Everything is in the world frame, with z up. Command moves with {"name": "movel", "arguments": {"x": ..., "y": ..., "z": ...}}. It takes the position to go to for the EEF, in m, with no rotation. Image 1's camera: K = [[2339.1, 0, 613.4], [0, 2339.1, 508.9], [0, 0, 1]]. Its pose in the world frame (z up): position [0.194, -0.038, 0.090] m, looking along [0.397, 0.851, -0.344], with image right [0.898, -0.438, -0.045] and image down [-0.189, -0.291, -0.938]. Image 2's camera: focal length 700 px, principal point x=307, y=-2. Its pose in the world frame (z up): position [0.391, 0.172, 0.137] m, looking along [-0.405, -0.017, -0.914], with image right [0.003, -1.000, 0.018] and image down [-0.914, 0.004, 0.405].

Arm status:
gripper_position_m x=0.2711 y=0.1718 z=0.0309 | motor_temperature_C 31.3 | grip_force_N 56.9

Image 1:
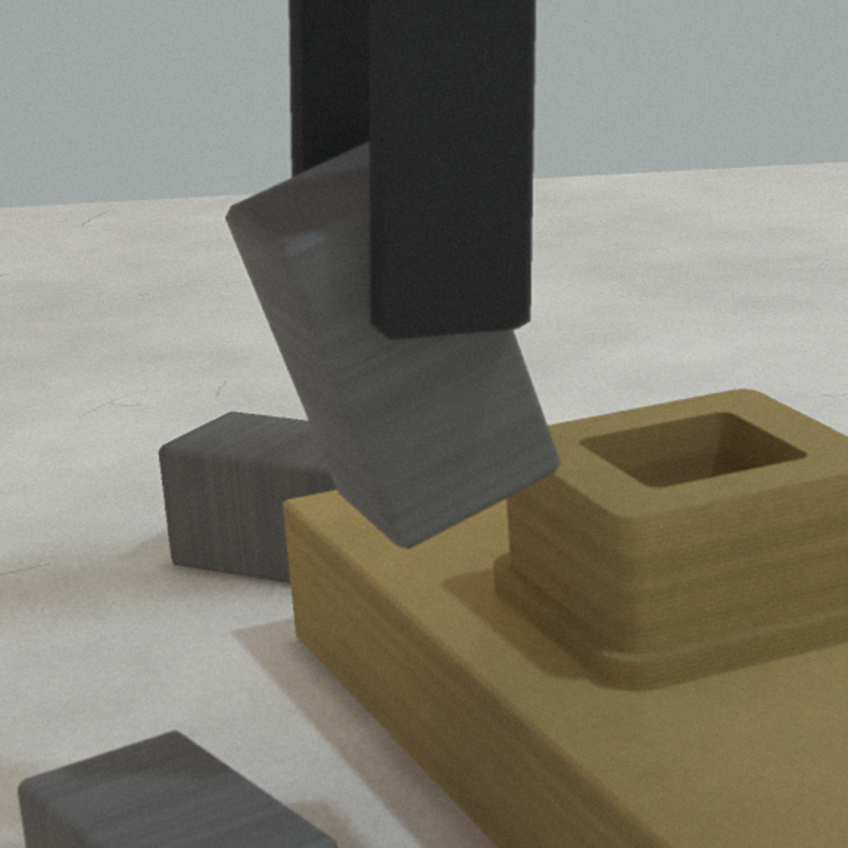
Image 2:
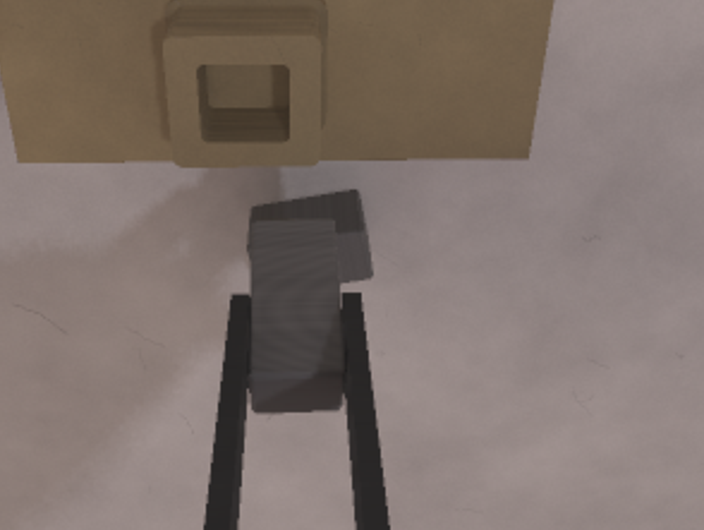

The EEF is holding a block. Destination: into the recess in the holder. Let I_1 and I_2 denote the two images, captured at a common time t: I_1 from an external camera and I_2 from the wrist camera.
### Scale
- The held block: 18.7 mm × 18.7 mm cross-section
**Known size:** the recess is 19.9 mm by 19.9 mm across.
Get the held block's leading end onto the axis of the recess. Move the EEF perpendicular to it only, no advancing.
{"name": "movel", "arguments": {"x": 0.3042, "y": 0.1823, "z": 0.0309}}
